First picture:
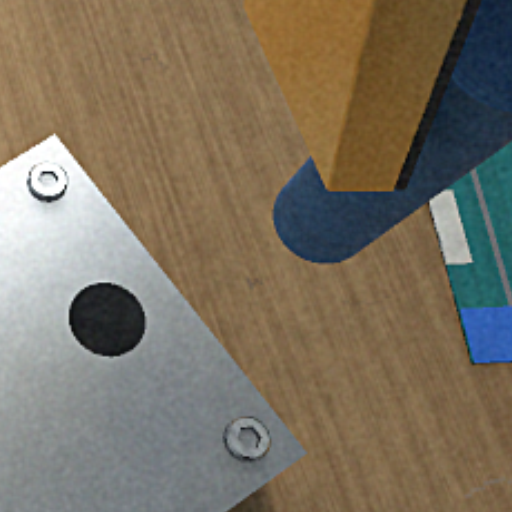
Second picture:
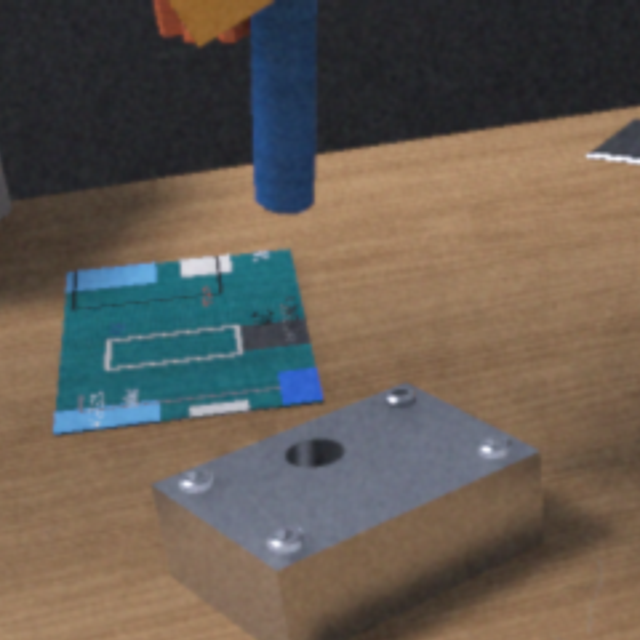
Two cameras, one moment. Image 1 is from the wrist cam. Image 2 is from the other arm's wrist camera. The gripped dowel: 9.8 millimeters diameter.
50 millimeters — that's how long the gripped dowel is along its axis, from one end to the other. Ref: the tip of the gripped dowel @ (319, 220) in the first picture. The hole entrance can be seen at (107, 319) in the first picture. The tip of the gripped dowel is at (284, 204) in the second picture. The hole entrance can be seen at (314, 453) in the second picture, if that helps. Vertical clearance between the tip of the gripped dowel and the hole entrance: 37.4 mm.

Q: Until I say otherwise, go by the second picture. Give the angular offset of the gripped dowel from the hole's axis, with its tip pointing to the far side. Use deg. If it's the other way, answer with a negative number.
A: +5
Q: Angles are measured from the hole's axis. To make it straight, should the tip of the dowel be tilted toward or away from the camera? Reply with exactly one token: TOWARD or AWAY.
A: TOWARD
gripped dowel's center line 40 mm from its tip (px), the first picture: (461, 90)
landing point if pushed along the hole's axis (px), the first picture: (225, 322)
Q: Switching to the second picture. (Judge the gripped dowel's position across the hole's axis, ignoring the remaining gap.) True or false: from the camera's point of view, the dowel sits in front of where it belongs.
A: False
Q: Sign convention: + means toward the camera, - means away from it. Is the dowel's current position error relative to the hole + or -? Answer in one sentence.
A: The error is -.
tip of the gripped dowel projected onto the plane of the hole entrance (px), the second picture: (314, 411)
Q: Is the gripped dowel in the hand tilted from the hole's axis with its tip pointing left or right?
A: left
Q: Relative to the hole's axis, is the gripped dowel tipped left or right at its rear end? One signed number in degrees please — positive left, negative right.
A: -7
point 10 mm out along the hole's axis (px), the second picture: (307, 399)
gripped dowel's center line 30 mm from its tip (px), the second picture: (283, 15)
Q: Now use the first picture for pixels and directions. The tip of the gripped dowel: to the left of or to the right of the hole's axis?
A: right
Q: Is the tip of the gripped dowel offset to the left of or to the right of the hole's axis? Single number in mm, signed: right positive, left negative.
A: +15.6
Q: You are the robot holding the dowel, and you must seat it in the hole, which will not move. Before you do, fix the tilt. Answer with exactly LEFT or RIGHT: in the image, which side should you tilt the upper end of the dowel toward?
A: RIGHT
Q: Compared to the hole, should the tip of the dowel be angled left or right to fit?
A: Left.
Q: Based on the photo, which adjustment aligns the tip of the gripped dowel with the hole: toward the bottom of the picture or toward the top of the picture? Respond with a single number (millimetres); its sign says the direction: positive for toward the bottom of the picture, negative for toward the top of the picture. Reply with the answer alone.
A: -0.5
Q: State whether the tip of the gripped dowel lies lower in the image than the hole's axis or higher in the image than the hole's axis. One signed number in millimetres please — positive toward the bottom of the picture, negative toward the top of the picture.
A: +0.5
